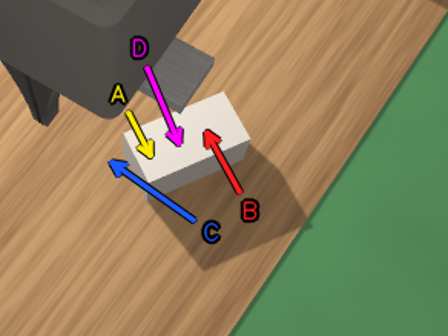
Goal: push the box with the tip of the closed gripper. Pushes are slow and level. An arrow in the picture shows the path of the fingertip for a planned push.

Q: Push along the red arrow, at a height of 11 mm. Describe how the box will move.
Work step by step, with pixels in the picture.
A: The push goes from [239, 191] to [207, 132].
In the picture, it goes mostly up.
The center of mass is at [185, 146].
The push's line passes right of the center of mass.
Pushing up, right of the center of mass, turns it counterclockwise.
Answer: It slides, and turns counterclockwise by about 40° (seen from above).
